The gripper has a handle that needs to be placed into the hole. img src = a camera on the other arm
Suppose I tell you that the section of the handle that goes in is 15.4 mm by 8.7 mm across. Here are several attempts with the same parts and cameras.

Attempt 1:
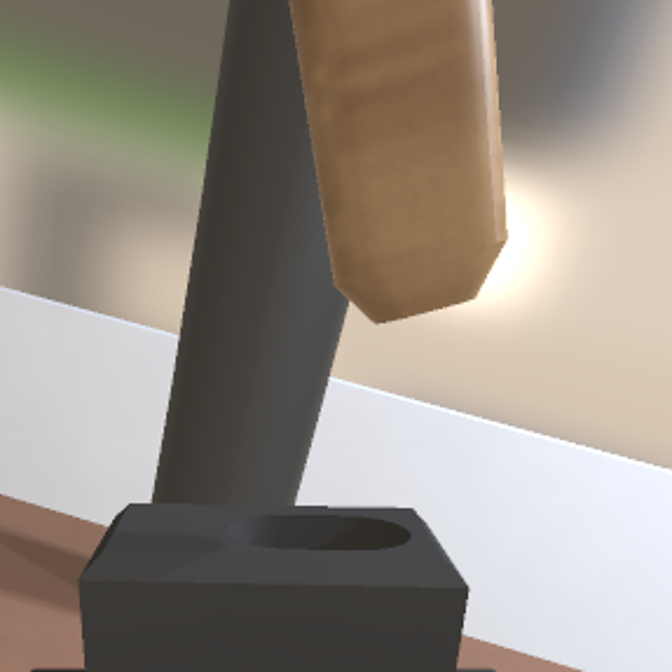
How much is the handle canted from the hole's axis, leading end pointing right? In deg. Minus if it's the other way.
+14.1
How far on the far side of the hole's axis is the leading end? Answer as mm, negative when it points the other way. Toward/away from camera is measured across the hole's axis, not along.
-3.0

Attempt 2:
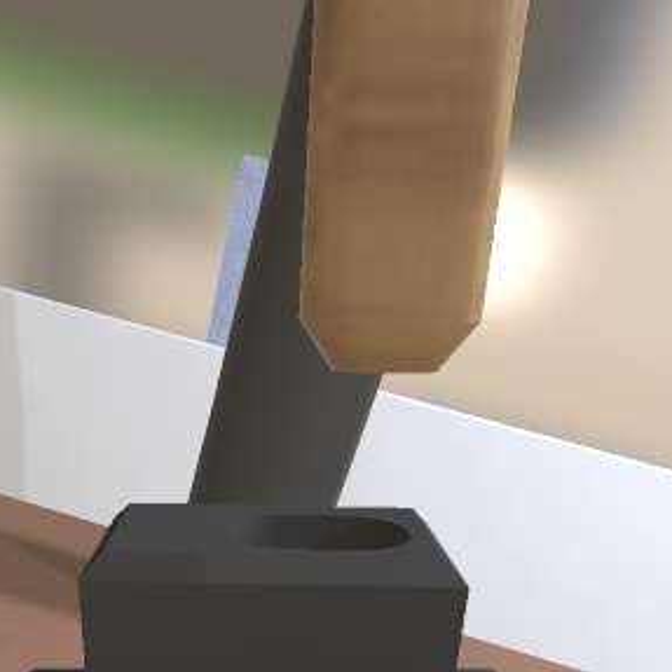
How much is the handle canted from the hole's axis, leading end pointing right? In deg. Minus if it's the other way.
0.0
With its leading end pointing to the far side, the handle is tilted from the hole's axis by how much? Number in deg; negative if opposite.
0.0
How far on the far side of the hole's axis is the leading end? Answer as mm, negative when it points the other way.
-10.3

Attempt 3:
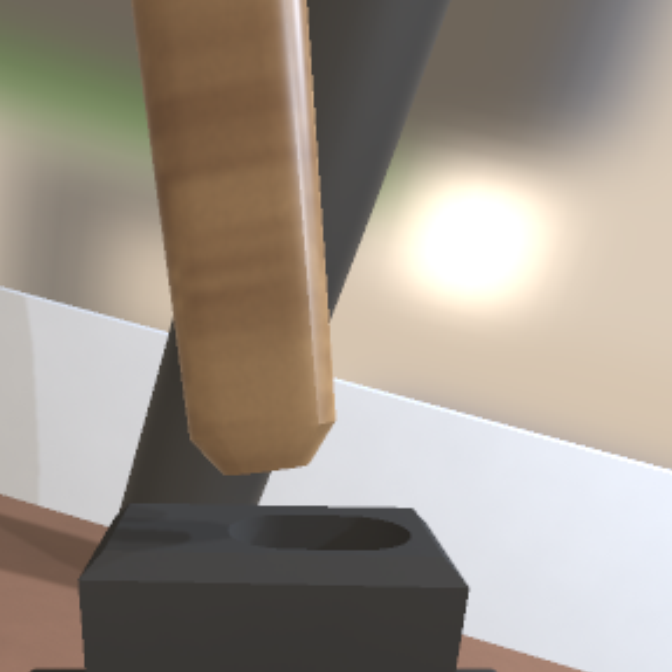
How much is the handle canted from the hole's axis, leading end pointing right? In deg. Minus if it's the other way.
+8.3
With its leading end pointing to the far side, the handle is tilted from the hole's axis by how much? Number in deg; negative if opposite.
-6.0
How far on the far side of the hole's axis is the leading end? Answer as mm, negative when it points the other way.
-0.6

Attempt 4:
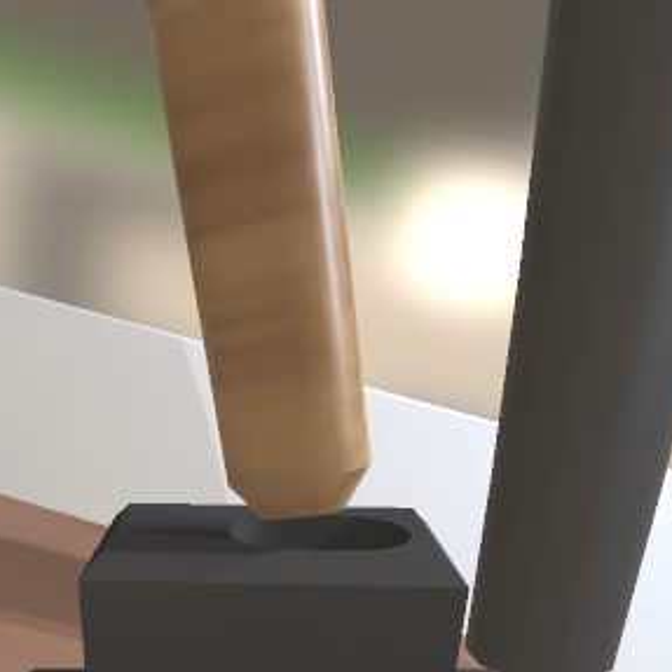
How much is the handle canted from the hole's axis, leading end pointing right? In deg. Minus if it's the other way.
+11.3
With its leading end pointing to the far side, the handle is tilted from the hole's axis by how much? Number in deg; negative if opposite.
-4.7
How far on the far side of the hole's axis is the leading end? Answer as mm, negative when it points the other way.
-2.9

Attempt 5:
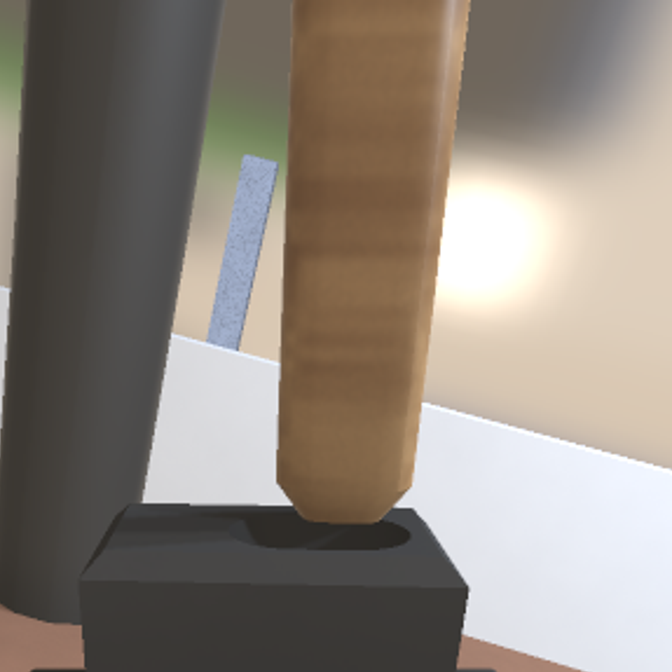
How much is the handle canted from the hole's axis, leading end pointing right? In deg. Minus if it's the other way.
+0.2
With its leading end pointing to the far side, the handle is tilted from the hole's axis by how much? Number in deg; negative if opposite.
+1.6
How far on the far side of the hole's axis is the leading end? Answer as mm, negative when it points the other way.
+5.8

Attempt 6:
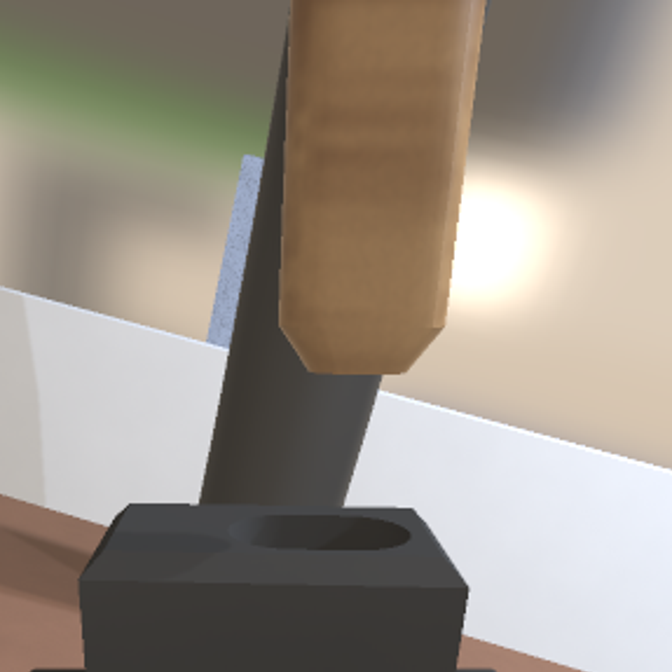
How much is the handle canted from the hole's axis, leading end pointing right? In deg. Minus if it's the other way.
+0.1
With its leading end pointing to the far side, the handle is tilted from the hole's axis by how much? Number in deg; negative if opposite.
-0.8
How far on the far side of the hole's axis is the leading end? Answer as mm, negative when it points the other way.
-4.2

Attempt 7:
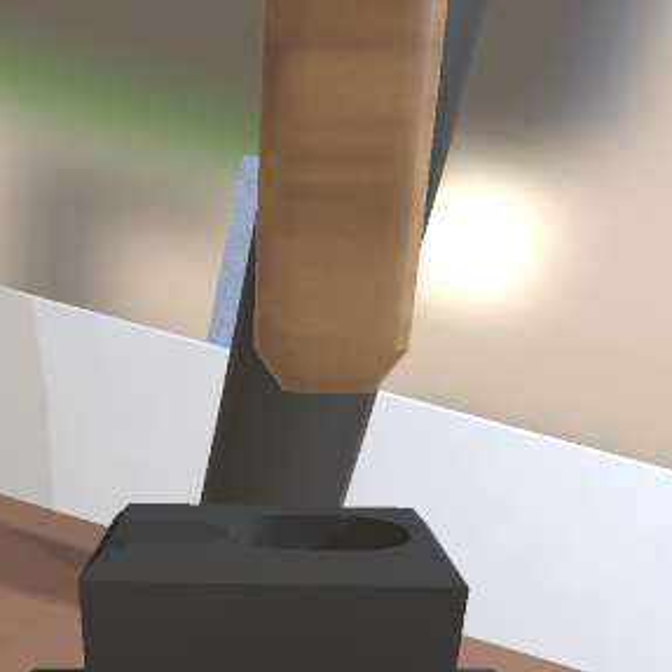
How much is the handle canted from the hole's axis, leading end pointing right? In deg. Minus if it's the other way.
0.0
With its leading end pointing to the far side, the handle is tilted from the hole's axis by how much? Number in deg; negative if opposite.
0.0
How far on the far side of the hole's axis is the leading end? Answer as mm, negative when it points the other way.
0.0
